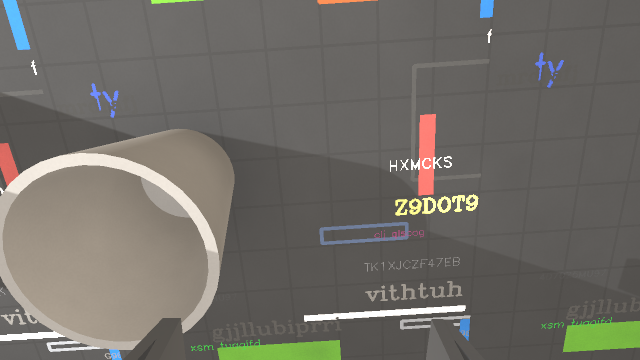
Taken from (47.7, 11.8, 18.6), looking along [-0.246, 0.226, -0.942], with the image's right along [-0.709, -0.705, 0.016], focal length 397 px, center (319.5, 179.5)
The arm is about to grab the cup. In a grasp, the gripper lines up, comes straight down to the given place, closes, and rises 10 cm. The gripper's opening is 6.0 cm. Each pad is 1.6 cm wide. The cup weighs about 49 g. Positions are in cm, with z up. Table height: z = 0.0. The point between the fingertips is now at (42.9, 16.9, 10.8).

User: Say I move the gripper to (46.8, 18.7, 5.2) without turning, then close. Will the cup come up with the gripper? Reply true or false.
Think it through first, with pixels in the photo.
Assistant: Open fingertips: (116, 200) and (282, 202)
Their height above the table: 5.2 cm
Way in: clear.
The fingers overlap it by 2.7 cm from their tips.
Width at the pads: 1.0 cm
Once gripped, the pads press on it about 10° from head-on.
Weight: about 49 g
Center of mass: (157, 206), 3.1 cm horizontally from the middle of where it's gripped
The pads can hold that.
Answer: true
